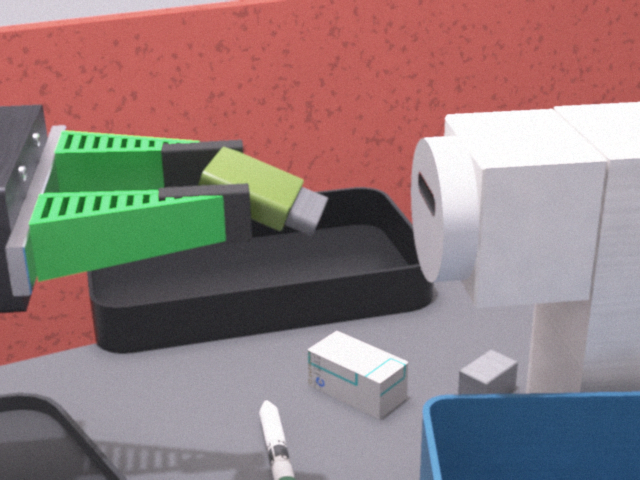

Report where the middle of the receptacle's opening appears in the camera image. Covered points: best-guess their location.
(426, 193)
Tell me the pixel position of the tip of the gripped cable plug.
(320, 216)
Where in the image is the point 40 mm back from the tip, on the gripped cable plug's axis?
(223, 175)
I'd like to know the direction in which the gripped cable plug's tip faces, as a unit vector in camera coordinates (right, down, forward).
[0.92, 0.39, 0.01]
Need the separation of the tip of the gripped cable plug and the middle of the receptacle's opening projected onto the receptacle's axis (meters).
0.0404 m
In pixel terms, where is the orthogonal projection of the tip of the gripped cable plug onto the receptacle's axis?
(320, 199)
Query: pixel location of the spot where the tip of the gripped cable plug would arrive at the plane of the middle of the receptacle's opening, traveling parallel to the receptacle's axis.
(424, 210)
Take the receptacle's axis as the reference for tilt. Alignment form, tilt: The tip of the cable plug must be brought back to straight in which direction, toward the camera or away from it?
The tip must be brought back 5.9° away from the camera.
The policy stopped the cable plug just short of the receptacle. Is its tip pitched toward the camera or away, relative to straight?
Its tip is pitched toward the camera.
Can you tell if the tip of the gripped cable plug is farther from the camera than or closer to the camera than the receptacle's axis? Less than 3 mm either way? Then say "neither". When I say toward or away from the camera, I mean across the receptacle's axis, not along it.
Farther
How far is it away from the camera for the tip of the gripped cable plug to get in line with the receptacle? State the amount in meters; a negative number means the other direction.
-0.0059
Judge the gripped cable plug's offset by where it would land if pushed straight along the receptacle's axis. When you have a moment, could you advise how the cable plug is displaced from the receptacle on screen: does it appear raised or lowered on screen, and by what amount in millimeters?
Lowered, 6.3 mm
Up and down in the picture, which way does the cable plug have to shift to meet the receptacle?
Up
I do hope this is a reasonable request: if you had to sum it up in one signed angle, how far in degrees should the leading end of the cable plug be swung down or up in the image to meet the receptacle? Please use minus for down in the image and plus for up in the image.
+26.7°
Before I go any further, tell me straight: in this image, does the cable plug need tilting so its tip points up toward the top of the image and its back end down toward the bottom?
Yes
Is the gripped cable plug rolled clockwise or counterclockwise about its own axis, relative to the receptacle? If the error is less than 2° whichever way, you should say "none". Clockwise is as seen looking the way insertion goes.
none
